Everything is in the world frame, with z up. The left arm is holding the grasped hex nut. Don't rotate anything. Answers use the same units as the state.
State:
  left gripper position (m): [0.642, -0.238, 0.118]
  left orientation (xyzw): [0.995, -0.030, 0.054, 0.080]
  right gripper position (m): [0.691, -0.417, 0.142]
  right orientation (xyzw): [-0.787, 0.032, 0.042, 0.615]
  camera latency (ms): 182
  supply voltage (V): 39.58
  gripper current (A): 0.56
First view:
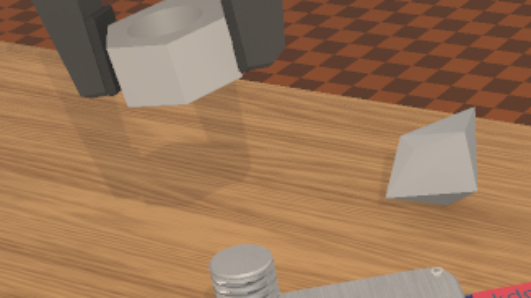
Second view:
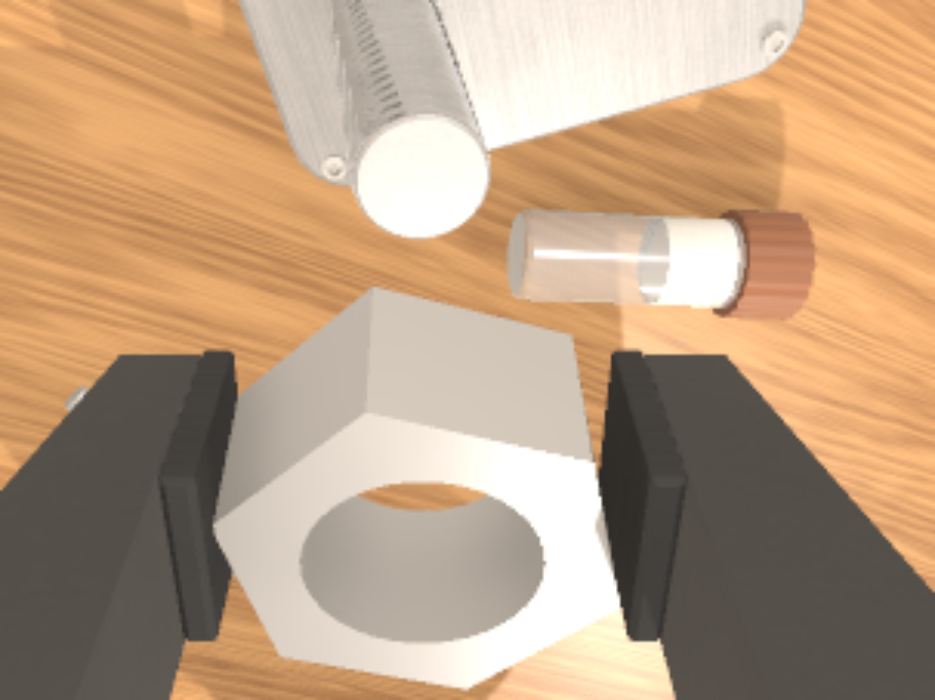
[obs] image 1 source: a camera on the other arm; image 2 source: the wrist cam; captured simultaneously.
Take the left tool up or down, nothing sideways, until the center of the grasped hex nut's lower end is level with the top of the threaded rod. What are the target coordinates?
[0.642, -0.238, 0.073]

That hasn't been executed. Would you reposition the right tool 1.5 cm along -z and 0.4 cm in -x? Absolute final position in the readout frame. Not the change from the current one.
[0.687, -0.417, 0.127]
